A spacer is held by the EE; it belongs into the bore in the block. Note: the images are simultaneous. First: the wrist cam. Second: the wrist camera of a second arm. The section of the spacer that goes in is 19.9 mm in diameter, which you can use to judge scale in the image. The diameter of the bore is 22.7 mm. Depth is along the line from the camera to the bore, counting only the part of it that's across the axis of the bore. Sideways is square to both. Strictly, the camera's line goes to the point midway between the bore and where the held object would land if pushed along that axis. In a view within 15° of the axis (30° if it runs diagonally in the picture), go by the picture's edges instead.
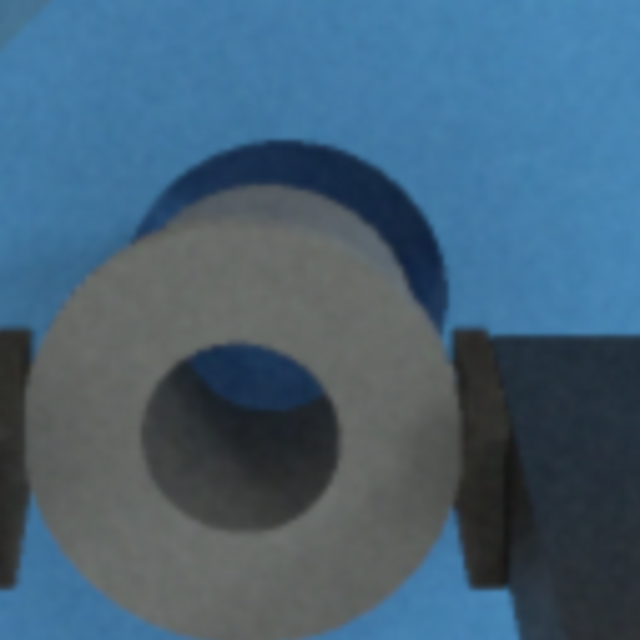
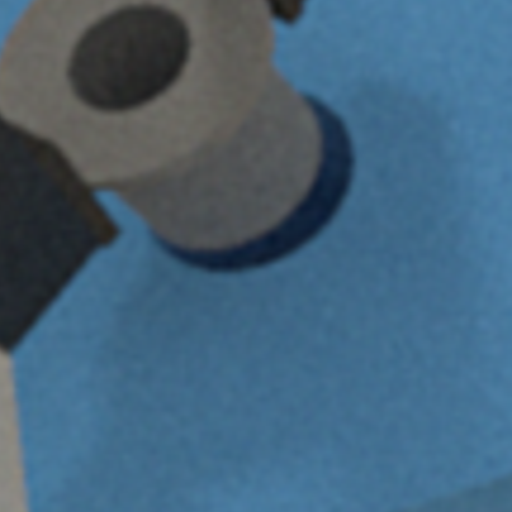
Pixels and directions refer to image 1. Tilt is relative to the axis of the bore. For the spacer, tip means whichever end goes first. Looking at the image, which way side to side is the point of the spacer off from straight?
Right
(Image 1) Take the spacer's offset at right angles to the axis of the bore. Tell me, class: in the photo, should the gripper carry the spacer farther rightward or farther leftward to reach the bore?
It should carry it farther rightward.
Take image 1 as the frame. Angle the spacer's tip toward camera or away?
toward
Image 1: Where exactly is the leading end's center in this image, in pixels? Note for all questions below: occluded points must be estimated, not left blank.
(268, 325)
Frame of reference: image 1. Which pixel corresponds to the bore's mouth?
(284, 295)
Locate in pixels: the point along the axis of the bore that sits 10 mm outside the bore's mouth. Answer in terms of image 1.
(282, 347)
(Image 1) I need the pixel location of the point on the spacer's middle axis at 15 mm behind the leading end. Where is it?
(249, 403)
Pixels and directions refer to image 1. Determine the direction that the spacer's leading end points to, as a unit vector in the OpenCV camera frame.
[0.08, -0.16, 0.98]
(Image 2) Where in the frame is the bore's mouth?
(248, 177)
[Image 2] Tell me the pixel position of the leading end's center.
(227, 163)
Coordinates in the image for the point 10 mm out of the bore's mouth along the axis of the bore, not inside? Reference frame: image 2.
(211, 128)
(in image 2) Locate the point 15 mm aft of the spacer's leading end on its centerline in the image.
(159, 89)
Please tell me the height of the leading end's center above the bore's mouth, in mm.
4.9
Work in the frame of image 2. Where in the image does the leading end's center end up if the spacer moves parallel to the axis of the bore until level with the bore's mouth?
(245, 186)
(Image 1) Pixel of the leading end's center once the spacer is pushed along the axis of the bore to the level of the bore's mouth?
(270, 300)
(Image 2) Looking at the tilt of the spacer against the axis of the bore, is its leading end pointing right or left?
Right
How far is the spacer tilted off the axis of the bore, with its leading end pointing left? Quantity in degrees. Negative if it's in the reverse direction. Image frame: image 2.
-4
